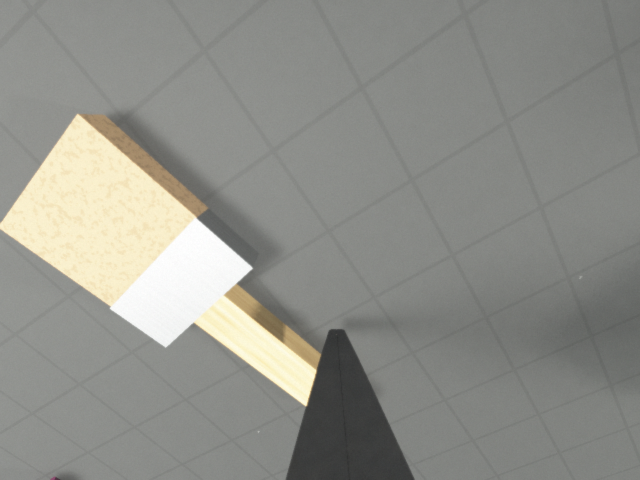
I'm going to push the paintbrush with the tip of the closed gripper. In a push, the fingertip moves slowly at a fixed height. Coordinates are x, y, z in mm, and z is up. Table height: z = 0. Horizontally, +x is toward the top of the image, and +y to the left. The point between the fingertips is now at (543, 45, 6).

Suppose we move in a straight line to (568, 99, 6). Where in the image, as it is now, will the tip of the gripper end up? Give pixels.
(201, 281)

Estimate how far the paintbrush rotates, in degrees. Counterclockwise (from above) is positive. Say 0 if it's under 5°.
0
